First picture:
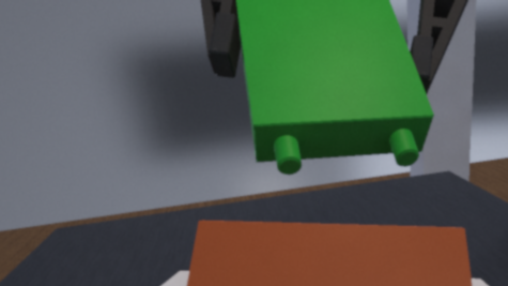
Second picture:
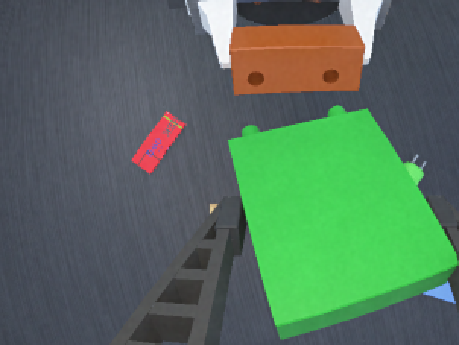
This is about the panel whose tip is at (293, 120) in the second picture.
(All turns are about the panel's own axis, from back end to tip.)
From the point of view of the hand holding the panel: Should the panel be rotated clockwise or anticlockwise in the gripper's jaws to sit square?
Clockwise
